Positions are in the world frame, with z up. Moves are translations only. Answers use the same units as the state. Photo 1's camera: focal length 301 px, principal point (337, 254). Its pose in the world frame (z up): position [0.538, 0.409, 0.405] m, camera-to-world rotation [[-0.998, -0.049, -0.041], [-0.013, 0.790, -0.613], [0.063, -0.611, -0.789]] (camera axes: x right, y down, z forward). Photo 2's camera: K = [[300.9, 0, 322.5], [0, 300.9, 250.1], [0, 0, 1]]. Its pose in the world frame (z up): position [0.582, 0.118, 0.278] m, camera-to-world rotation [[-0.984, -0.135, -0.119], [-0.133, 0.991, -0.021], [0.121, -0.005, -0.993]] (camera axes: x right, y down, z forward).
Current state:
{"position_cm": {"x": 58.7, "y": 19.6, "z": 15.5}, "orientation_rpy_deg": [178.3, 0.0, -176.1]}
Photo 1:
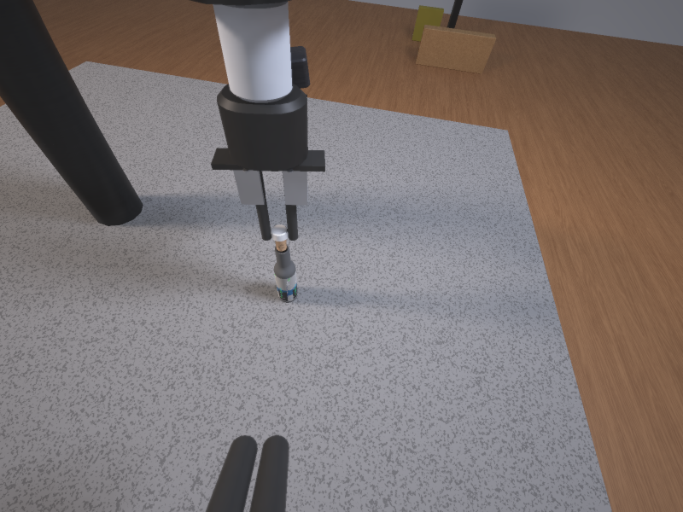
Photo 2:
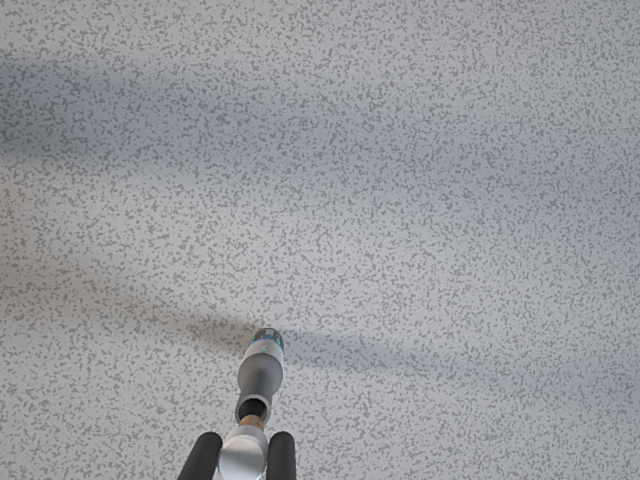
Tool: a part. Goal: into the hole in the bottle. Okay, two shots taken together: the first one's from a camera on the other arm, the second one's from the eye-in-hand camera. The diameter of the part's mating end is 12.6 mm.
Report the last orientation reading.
[178.3, 0.0, -176.1]
